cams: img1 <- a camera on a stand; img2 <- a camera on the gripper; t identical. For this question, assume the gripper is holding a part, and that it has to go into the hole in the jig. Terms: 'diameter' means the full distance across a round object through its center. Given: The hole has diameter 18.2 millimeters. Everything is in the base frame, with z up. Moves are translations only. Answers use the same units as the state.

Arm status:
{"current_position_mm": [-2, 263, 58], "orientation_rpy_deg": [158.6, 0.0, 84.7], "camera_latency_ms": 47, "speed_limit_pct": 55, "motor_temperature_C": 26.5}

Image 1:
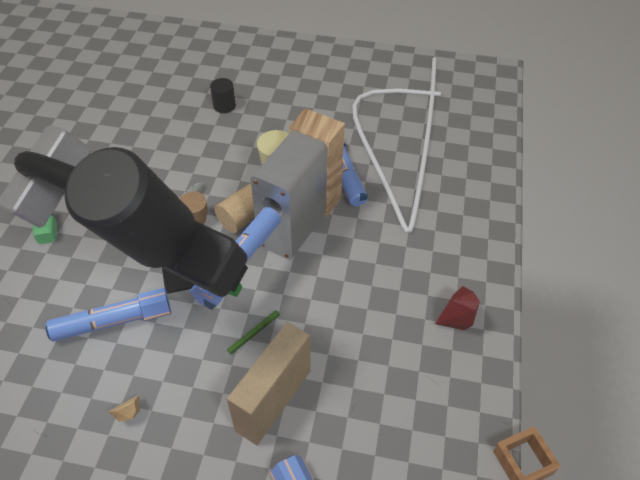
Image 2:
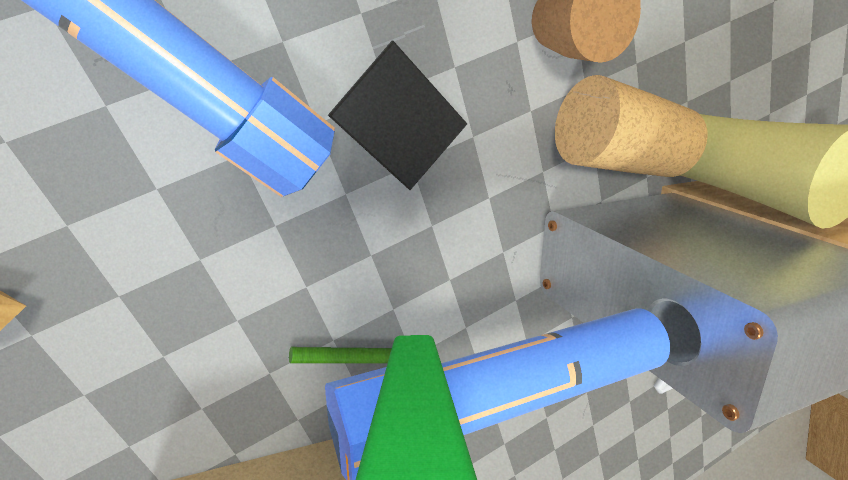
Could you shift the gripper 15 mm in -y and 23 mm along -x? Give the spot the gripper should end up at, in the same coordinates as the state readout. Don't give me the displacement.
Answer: [-25, 248, 58]
